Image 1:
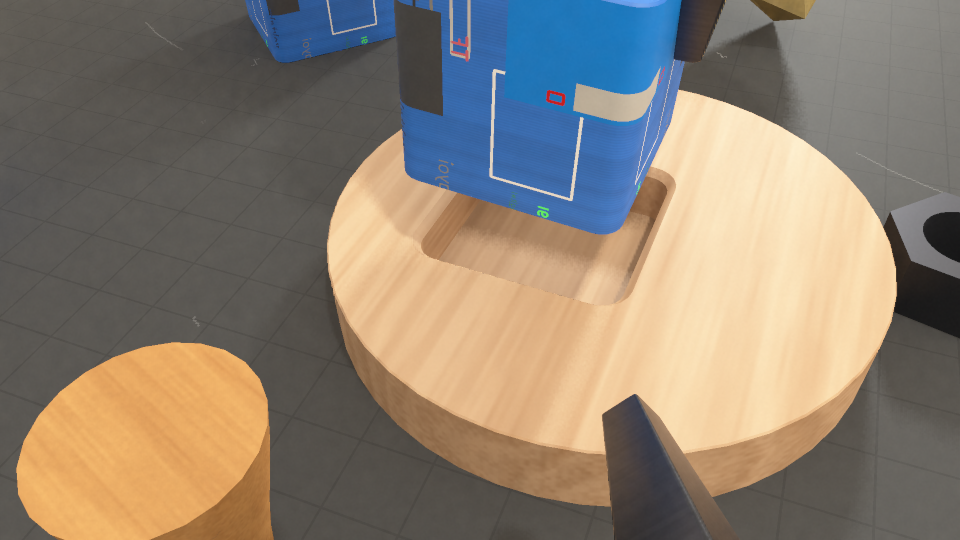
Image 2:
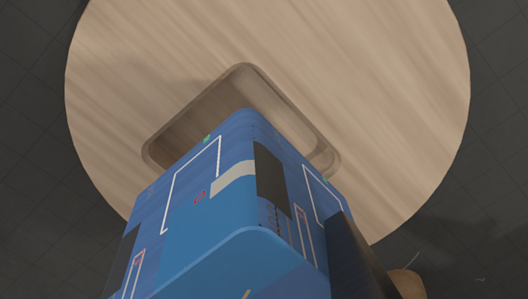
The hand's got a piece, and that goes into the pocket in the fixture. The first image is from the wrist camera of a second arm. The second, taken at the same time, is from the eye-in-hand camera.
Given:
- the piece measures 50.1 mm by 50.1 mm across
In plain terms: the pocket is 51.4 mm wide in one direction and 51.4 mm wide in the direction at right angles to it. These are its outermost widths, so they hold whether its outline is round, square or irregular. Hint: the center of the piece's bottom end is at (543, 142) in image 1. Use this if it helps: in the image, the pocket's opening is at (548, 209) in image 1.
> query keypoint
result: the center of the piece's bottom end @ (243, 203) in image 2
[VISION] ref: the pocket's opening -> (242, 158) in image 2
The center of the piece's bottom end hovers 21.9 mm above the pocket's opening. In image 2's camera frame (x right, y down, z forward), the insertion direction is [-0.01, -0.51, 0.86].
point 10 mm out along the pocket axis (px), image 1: (550, 178)
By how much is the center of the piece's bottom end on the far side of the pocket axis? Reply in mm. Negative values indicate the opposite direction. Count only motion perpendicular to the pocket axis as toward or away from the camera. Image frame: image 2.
2.8
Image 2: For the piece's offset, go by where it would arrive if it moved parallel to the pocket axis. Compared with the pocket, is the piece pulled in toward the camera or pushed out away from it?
Pushed out
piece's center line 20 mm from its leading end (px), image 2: (244, 248)
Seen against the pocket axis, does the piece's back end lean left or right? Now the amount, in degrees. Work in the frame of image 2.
2.7° right
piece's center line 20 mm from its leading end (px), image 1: (550, 66)
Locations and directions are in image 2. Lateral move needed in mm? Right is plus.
-1.5 mm
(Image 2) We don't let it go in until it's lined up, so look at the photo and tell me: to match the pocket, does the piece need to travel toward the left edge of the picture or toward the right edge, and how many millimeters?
Toward the left edge, 1.5 mm
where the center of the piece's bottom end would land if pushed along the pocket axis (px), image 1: (540, 215)
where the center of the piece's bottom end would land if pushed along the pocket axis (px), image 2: (245, 165)
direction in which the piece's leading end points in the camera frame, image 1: [-0.02, 0.69, 0.72]
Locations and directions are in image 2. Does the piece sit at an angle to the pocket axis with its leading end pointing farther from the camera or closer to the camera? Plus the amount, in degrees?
1.4° farther
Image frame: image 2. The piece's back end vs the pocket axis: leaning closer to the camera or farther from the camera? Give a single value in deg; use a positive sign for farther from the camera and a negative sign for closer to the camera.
-1.4
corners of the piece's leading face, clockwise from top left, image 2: (129, 202), (248, 100), (352, 205), (239, 282)
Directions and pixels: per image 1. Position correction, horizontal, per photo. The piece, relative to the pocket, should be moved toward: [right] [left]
Right
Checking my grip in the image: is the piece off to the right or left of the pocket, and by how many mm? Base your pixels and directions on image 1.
Left, 1.9 mm
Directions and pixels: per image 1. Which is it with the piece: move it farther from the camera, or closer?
Move it farther from the camera, 2.5 mm.
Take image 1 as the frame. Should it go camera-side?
No.
